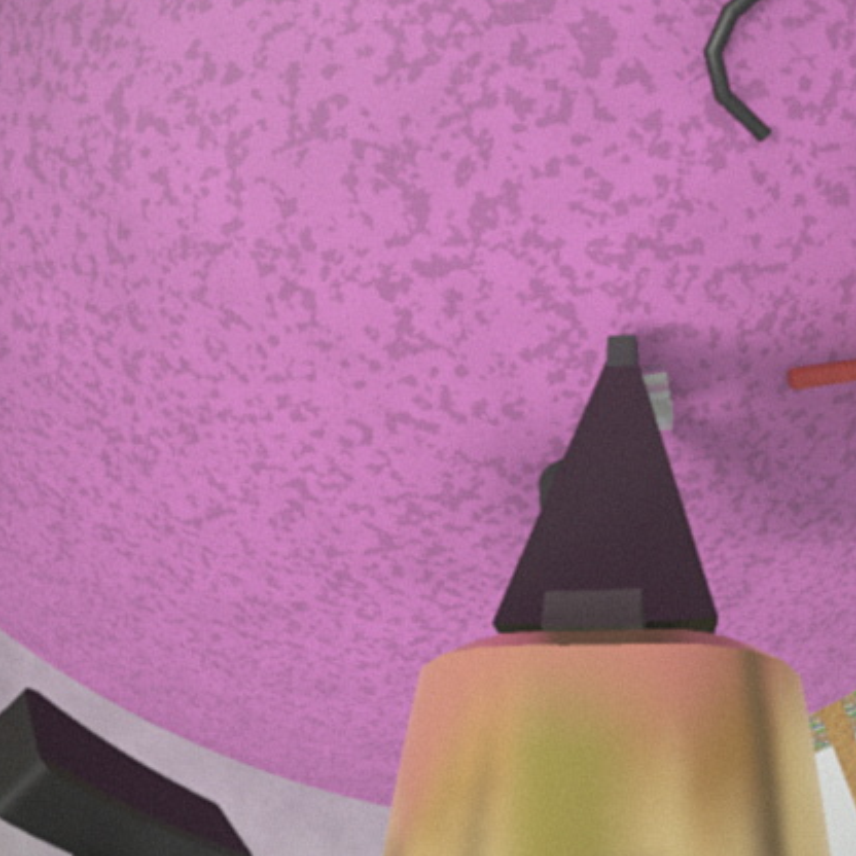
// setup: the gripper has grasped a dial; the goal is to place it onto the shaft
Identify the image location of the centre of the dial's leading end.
(667, 395)
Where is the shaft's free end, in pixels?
(790, 379)
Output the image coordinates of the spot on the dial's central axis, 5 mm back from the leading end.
(651, 397)
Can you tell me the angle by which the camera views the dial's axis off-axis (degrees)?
85
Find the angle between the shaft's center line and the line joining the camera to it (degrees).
66
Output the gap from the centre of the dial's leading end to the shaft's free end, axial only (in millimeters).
40.6
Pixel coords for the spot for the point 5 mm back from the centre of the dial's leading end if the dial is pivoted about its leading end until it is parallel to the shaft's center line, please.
(651, 397)
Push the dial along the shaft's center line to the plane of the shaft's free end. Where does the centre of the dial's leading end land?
(790, 379)
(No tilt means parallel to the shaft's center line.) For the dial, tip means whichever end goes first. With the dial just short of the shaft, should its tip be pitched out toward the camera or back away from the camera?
Back away from the camera
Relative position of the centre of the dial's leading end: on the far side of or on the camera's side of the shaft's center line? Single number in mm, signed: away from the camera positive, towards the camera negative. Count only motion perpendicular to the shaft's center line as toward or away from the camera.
0.0
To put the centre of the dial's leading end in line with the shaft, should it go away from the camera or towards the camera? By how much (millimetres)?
0.0 mm
